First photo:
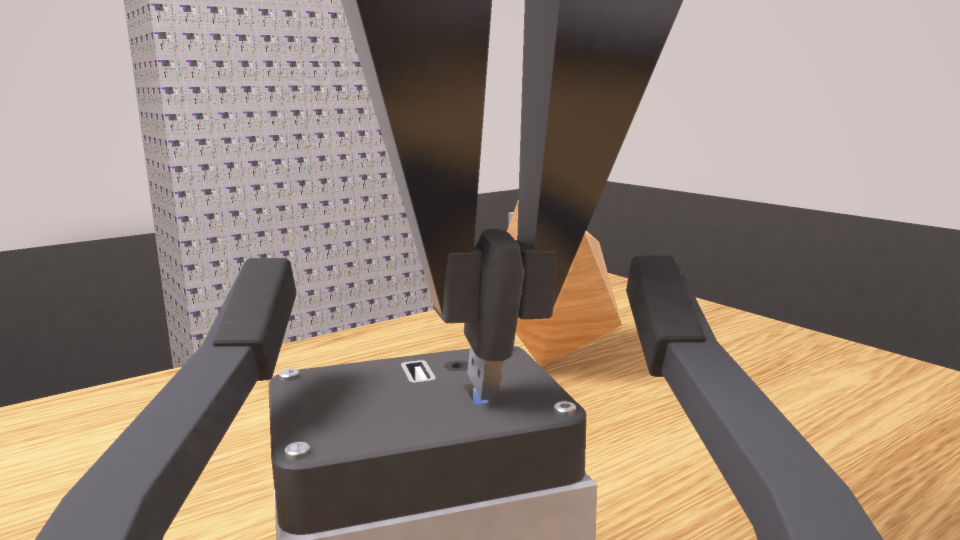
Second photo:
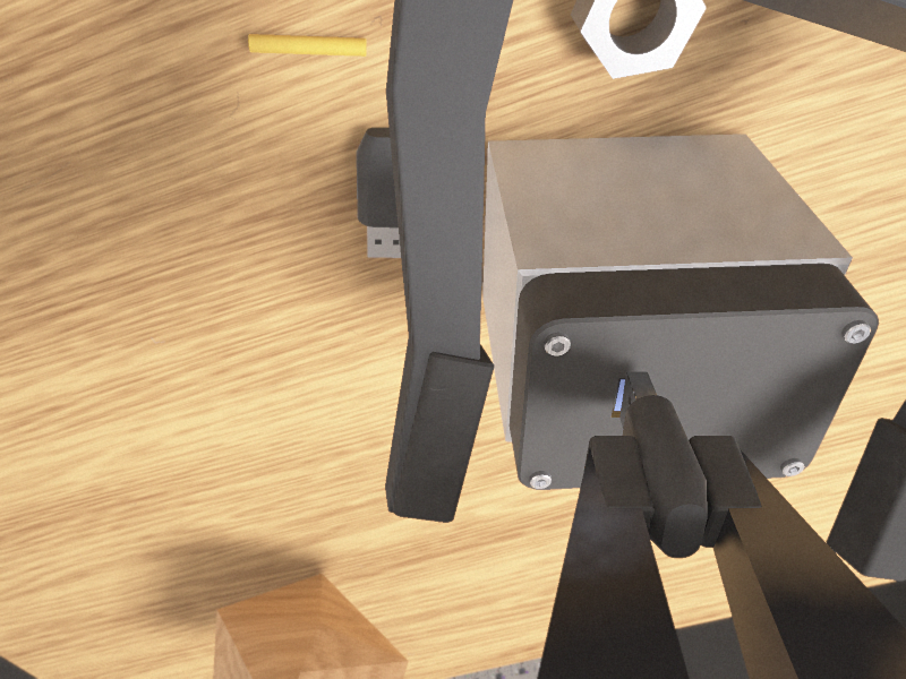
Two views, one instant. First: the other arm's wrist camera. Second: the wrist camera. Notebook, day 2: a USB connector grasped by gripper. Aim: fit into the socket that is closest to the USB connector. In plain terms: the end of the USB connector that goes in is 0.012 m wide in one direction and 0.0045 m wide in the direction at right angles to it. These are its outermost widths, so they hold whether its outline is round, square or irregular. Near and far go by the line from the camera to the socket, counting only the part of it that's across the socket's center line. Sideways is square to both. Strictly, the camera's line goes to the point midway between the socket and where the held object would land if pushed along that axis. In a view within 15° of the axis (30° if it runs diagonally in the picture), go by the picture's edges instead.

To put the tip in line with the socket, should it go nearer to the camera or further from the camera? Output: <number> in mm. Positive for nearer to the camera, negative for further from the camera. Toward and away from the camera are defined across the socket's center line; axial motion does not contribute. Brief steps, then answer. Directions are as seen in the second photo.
The second photo: tip at [633, 395], socket at [625, 397]
The first photo: tip at [482, 386], socket at [477, 393]
Let g be the gap along the axis, d the offset away from the second photo's camera, and s the offset to the right in the second photo
s ≈ 1.7 mm
In the second photo it looks 0.0 mm out along the axis: 0.74 g + 0.67 d = 0.0
In the first photo it looks 1.2 mm across the axis (right is positive): -0.62 d - 0.78 s = 1.2
Solving: g = 3.7 mm, d = -4.1 mm
Answer: -4.1
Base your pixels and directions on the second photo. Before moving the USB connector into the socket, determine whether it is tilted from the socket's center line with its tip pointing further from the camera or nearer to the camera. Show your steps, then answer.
If it were straight, the USB connector would be seen about 48° from end-on
It's seen about 37° from end-on
Its back end leans 48 - 37 = 11° nearer to the camera, so its tip points further from the camera
Answer: Further
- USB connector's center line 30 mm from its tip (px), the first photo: [495, 275]
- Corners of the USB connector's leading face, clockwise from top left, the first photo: [466, 374], [483, 372], [498, 399], [480, 401]
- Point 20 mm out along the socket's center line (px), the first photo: [476, 317]
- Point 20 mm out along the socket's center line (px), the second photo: [650, 470]
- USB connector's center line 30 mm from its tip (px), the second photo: [669, 493]
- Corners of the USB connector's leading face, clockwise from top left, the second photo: [625, 371], [647, 371], [640, 418], [619, 418]
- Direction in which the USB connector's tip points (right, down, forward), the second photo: [0.01, -0.50, 0.86]
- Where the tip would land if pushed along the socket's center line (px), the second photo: [628, 383]
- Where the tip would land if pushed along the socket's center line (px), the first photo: [482, 400]
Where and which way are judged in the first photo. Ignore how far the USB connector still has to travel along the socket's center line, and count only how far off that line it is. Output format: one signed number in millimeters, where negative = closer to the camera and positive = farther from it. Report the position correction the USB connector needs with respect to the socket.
4.2
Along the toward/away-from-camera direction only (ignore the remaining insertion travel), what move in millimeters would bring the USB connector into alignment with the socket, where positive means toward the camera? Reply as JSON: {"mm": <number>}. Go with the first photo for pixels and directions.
{"mm": -4.2}
